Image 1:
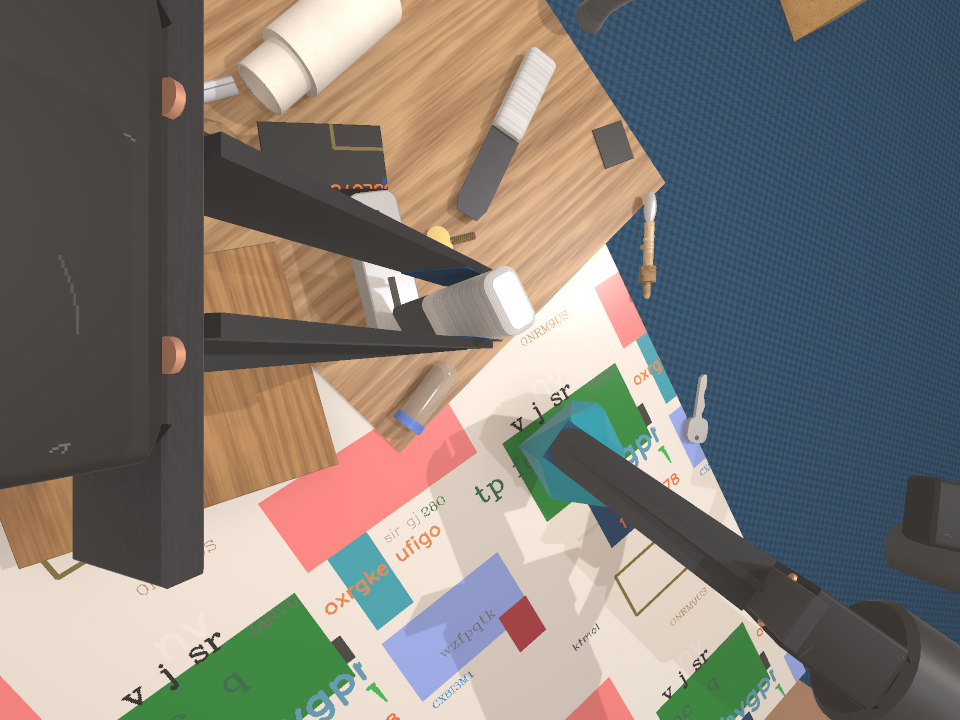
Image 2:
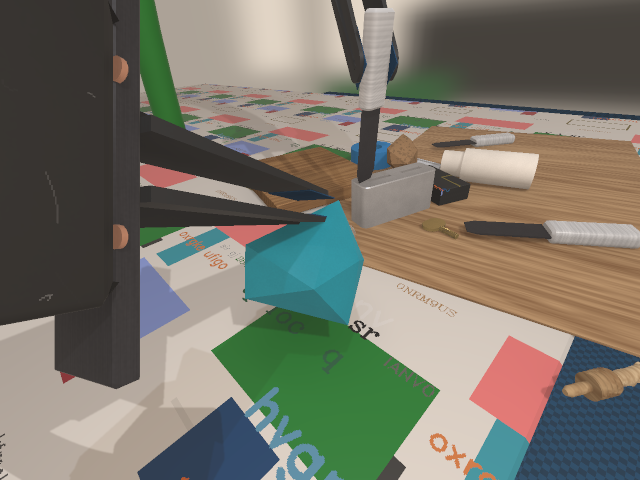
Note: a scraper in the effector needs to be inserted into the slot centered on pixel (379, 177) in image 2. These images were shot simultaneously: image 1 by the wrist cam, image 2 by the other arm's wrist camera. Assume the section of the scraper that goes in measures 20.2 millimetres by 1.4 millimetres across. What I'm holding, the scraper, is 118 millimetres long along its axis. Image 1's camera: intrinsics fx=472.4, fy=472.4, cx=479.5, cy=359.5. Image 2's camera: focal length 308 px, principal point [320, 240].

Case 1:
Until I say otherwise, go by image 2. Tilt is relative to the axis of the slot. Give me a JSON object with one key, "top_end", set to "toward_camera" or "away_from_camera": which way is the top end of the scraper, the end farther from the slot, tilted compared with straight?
{"top_end": "toward_camera"}
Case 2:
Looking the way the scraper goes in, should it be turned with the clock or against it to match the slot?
With it
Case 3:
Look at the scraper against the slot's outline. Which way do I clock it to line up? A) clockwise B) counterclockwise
A
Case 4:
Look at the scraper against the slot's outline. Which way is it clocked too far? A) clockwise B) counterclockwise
B
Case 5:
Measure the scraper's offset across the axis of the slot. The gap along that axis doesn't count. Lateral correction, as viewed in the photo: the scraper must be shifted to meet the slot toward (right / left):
Right
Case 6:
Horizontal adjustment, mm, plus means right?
12.4 mm
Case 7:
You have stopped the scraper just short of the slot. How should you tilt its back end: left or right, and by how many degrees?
Left, 4°
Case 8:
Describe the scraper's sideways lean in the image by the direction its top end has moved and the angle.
Right, 4°
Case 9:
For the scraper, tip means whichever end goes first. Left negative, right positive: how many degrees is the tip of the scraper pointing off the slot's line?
-4°
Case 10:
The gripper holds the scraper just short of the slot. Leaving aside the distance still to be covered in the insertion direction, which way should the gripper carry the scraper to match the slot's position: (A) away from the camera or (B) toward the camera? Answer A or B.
A
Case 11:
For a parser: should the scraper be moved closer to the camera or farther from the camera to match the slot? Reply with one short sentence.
It should be moved farther from the camera.
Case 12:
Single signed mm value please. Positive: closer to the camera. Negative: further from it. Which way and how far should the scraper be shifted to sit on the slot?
-7.2
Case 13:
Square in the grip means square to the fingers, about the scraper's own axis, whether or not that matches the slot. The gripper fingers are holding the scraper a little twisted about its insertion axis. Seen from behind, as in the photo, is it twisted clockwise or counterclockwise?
Counterclockwise
